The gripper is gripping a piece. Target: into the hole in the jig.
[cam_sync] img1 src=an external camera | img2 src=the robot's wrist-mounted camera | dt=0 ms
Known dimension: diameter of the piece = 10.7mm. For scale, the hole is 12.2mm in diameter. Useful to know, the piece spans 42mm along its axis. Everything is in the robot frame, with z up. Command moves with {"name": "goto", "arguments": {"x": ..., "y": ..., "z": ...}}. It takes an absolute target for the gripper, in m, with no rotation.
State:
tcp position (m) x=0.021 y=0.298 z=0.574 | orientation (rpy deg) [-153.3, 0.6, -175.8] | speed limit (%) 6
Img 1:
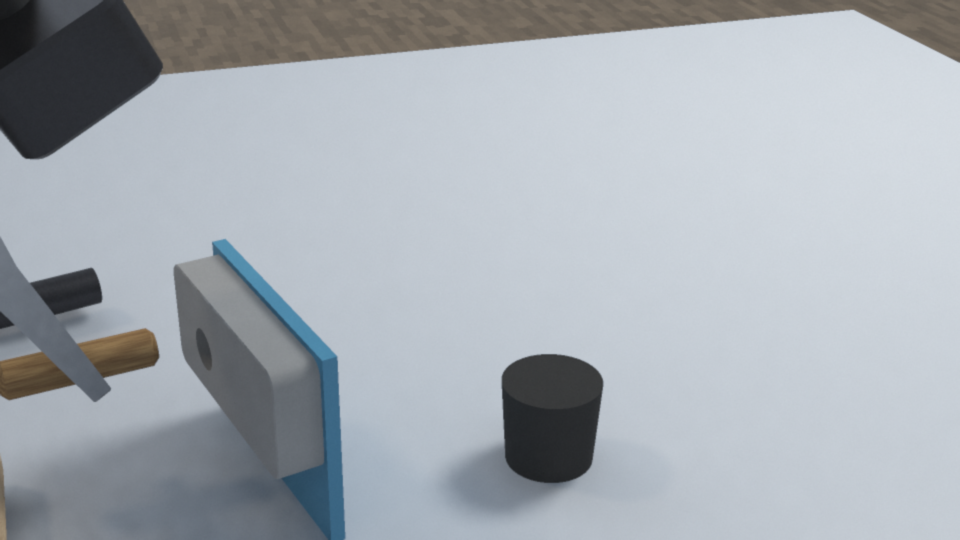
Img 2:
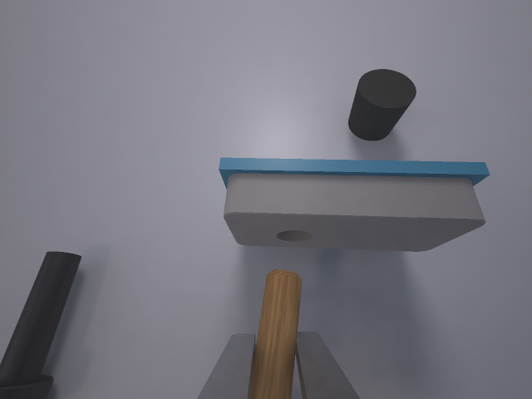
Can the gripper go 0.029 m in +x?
{"name": "goto", "arguments": {"x": 0.050, "y": 0.298, "z": 0.574}}
